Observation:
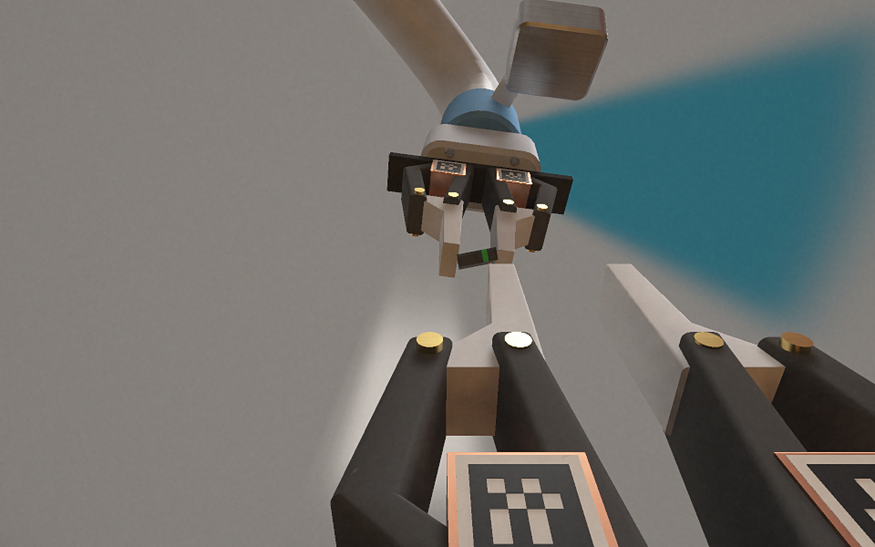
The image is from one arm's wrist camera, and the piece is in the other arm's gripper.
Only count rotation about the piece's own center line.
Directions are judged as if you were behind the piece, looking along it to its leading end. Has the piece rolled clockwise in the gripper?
Yes

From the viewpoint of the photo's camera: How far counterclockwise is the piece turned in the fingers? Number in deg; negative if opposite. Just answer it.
+19

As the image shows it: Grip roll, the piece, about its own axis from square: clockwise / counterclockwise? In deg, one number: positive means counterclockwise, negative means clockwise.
+19

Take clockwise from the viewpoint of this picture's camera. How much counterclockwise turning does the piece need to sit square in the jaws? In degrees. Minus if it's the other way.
-19
